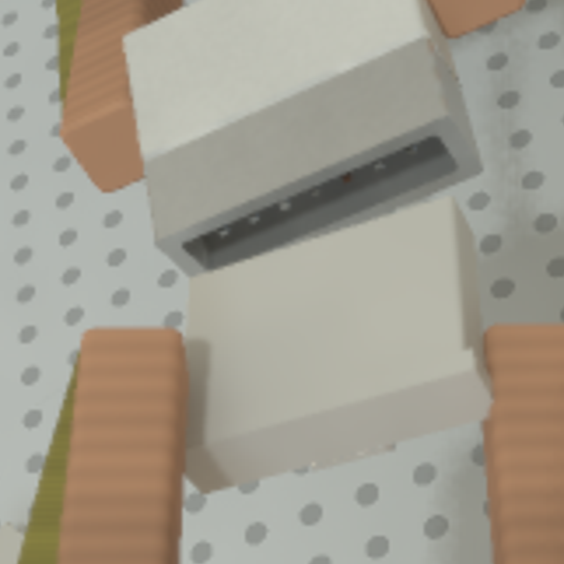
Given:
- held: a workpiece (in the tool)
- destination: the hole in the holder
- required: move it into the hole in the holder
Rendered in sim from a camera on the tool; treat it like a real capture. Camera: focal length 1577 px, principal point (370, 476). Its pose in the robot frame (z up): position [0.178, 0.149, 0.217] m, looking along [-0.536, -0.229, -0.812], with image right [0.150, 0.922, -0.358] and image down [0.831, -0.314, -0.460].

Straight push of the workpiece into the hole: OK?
No. Tilt the workpiece's rear end 9° right and 10° away from the camera, pivoting on its leading end. Then push it straight in.
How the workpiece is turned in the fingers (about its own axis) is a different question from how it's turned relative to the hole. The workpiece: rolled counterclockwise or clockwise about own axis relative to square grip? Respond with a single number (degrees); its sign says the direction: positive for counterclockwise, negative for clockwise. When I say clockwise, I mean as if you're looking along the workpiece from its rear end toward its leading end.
+24
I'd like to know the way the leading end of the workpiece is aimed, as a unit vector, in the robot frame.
[-0.99, 0.10, -0.09]
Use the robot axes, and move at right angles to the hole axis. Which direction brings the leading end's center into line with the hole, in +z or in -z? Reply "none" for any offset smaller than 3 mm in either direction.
none
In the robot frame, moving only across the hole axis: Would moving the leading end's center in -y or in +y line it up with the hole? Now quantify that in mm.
0.0 mm
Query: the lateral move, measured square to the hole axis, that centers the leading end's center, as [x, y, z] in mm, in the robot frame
[0.0, 0.0, 0.0]
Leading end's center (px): (329, 256)
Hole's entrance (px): (319, 207)
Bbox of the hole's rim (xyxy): [179, 133, 460, 275]
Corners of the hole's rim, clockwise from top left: (179, 244), (437, 133), (460, 169), (211, 275)
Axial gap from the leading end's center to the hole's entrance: 5.2 mm
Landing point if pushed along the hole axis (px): (319, 207)
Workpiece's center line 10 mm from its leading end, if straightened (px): (351, 357)
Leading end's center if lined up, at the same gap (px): (329, 256)
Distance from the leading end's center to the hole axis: 0.0 mm
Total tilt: 13°
